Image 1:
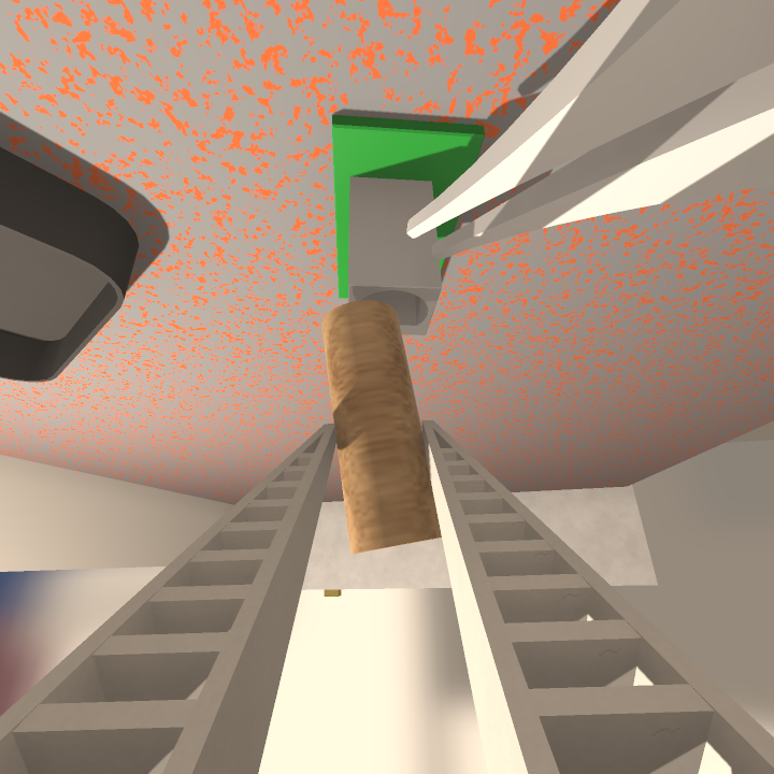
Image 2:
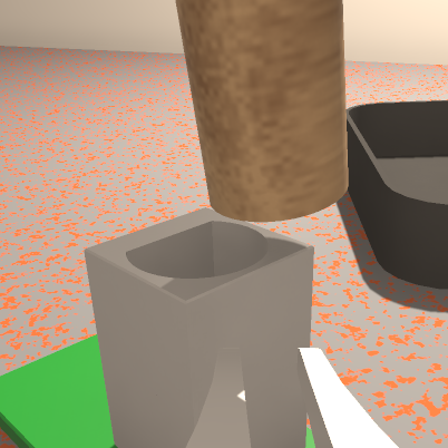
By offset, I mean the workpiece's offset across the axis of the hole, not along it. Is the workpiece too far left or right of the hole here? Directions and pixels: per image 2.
right

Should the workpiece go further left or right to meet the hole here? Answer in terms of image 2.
left

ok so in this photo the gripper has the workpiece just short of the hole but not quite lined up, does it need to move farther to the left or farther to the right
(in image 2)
farther to the left

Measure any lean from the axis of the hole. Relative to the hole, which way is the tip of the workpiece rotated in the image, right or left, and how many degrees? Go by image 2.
Right, 6 degrees

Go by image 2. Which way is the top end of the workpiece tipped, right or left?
It's tipped left.

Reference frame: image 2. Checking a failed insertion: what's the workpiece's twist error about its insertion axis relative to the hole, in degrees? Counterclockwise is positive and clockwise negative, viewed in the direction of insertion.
6°

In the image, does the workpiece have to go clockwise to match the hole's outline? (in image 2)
Yes.

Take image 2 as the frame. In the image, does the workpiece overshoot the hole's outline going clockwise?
No.

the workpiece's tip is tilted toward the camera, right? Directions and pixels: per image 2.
no

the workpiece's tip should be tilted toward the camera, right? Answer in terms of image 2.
yes
